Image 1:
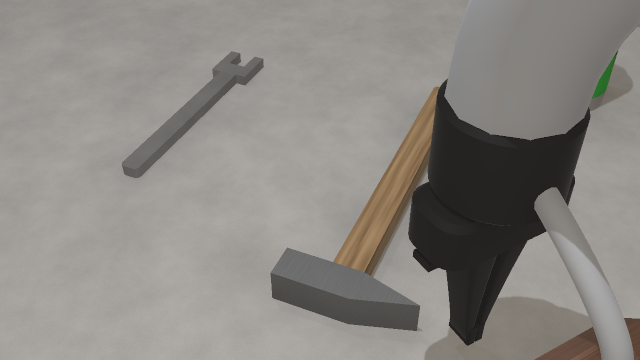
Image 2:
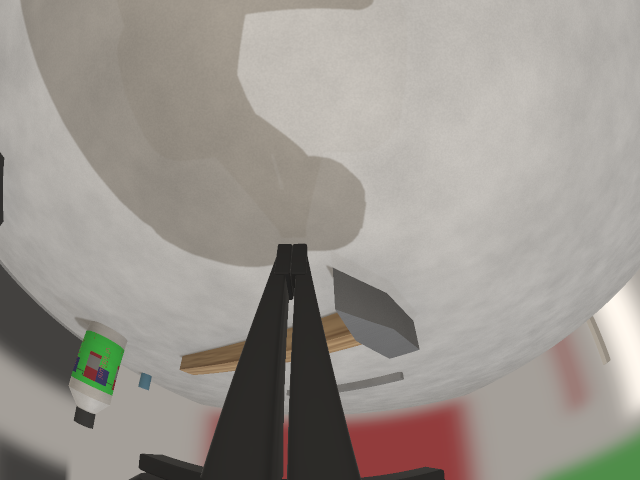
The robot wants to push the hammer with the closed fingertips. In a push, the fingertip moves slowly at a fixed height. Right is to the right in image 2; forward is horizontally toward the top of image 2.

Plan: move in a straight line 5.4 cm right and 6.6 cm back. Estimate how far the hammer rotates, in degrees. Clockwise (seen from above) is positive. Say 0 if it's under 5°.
23
